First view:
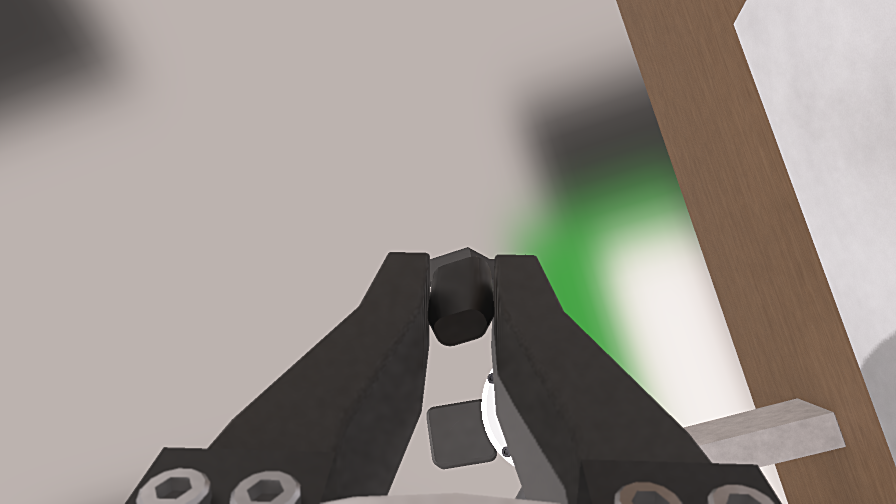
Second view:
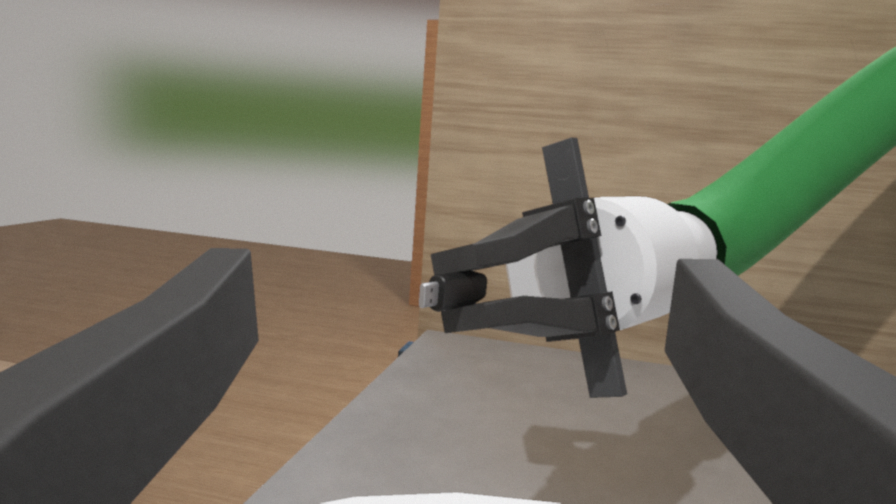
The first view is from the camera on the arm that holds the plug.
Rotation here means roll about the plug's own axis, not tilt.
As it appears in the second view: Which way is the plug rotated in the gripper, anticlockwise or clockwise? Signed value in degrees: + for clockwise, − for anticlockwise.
20.0
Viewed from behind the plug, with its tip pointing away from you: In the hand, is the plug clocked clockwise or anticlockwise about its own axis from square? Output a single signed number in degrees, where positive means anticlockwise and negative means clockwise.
20.0
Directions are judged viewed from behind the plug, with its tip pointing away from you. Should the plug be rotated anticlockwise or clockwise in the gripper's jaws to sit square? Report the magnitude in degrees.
clockwise, 20.0 degrees
